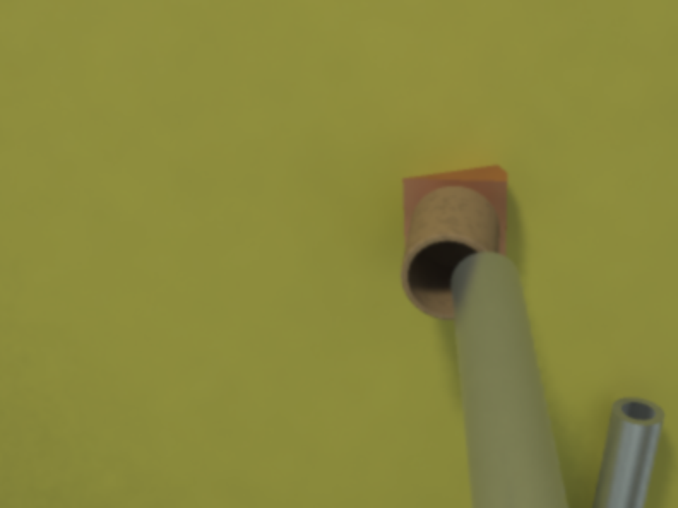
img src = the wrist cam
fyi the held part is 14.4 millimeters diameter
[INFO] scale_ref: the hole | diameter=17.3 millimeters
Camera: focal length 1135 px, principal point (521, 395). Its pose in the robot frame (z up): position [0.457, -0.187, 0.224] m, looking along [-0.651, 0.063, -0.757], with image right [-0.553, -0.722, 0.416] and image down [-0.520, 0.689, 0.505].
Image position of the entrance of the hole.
(449, 278)

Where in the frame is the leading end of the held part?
(486, 283)

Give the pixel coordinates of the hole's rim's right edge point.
(490, 282)

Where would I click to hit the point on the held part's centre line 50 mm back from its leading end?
(506, 418)

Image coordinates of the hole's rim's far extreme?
(446, 314)

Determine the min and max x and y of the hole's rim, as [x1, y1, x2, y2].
[407, 240, 490, 314]

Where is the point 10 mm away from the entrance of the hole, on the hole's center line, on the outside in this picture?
(446, 301)

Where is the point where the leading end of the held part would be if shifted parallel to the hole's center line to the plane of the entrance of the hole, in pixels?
(486, 281)

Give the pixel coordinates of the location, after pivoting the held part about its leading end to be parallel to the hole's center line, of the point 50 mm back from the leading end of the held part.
(477, 419)

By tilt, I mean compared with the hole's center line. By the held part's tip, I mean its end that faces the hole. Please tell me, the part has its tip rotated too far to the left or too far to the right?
Too far to the left.

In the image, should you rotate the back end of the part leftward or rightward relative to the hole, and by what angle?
Leftward, 5°

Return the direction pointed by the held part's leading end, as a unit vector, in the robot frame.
[-0.21, -0.25, -0.94]

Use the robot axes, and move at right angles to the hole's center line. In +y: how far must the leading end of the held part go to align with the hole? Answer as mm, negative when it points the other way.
5.1

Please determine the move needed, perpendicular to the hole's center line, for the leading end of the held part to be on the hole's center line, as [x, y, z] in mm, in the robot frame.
[4.8, 5.1, -3.2]

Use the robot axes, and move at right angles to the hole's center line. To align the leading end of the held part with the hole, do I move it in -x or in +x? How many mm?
+x, 4.8 mm

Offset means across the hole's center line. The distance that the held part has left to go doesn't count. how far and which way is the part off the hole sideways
7.7 mm right

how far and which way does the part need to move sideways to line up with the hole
7.7 mm left
